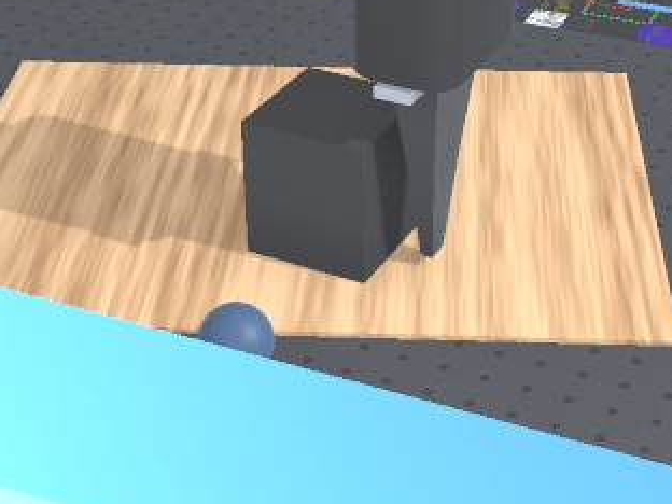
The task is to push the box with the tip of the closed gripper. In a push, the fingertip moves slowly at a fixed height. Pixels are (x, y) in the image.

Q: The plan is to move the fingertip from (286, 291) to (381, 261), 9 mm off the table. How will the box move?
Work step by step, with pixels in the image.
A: In the image, it goes mostly right.
The center of mass is at (335, 172). Projected to the push's height, it's at (336, 220).
The push's line passes below the center of mass.
Pushing right, below the center of mass, turns it counterclockwise.
Answer: It slides, and turns counterclockwise by about 30° (seen from above).
